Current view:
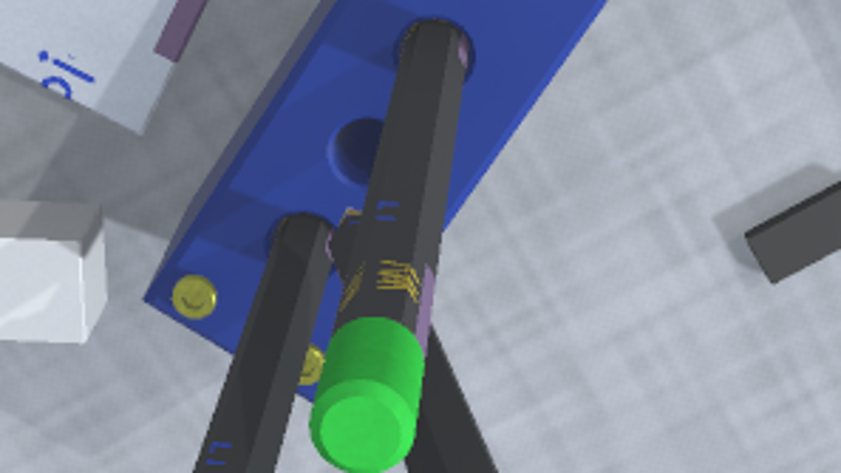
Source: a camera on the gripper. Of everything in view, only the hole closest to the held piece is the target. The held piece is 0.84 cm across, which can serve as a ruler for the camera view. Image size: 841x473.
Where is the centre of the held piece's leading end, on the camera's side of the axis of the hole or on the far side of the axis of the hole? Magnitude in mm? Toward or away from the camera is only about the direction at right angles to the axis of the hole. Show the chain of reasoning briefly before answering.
Leading end at x=349, y=210, hole at x=367, y=153
Gap along the axis ≈ 15.7 mm
Pushed straight in, it lands at x=359, y=170
Its miss has a component of 18.3 px away from the camera
Scale that way ≈ 7.24 px/mm
Offset = 18.3 / 7.24 = 2.5 mm
So: 2.5 mm to the far side
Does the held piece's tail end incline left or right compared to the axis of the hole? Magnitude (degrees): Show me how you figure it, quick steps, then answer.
Leading end at x=349, y=210
50 mm back along its center line: x=411, y=367
If it were straight, that would be at x=304, y=377
The difference has a component of 100.5 px right
At about 9.84 px/mm, that's 100.5 / 9.84 = 10.2 mm
Its tail end leans asin(10.2 / 50) = 12° that way, so its leading end points left
So: 12° right
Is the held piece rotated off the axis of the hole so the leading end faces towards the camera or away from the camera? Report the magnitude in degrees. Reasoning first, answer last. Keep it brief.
Leading end at x=349, y=210
50 mm back along its center line: x=411, y=367
If it were straight, that would be at x=304, y=377
The difference has a component of 32.4 px towards the camera
At about 8.88 px/mm, that's 32.4 / 8.88 = 3.6 mm
Its tail end leans asin(3.6 / 50) = 4° that way, so its leading end points away from the camera
So: 4° away
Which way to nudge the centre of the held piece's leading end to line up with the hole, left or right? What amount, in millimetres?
0.4 mm right
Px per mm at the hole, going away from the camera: 7.3
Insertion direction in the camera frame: [-0.01, -0.45, 0.89]
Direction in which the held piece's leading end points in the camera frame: [-0.23, -0.43, 0.87]
